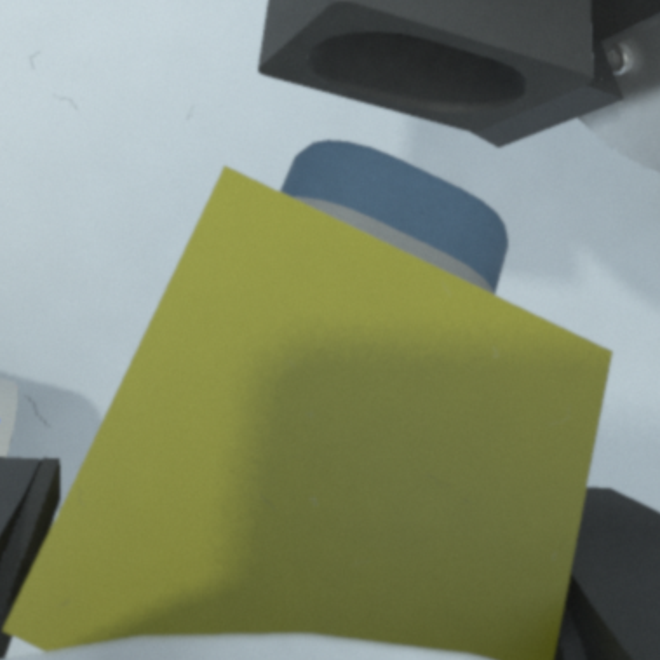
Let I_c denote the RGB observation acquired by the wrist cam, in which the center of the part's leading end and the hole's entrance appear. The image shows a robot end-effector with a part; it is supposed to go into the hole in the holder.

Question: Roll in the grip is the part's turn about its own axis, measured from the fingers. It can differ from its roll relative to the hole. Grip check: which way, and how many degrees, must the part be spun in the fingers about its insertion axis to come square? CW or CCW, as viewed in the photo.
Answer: CCW 12°
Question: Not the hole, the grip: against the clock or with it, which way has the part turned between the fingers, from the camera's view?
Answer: with
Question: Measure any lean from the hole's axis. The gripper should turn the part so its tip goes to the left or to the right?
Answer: So the tip goes to the left.
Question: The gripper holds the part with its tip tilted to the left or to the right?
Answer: The tip is tilted to the right.
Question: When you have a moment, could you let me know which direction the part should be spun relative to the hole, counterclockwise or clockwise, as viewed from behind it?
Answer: Clockwise
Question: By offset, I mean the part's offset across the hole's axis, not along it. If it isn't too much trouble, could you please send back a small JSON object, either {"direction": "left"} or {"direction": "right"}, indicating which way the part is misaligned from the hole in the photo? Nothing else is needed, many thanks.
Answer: {"direction": "left"}
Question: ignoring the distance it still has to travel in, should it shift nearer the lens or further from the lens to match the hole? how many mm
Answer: nearer the lens, 5.2 mm
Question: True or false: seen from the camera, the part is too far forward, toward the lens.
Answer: False
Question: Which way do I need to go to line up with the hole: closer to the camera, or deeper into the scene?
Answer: Closer to the camera.
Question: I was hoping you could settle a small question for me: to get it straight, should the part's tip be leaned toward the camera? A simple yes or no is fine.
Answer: Yes
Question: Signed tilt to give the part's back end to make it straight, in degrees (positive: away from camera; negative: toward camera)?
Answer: +9°
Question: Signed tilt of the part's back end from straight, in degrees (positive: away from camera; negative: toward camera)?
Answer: -9°
